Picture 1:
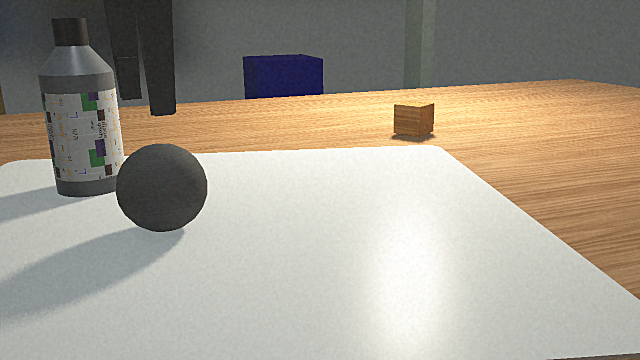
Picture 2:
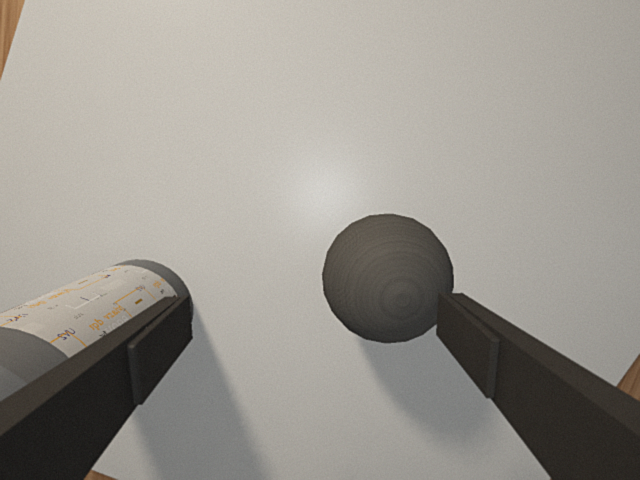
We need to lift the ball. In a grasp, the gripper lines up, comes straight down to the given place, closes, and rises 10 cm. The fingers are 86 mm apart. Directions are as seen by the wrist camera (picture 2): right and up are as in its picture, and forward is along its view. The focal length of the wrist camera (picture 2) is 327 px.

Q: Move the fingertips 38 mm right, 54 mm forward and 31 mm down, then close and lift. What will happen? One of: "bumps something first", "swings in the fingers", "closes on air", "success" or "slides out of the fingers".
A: slides out of the fingers

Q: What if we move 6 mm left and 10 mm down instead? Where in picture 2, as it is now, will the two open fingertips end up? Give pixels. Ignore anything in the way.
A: [175, 346] and [420, 342]

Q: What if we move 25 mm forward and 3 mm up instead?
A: [214, 295] and [415, 293]
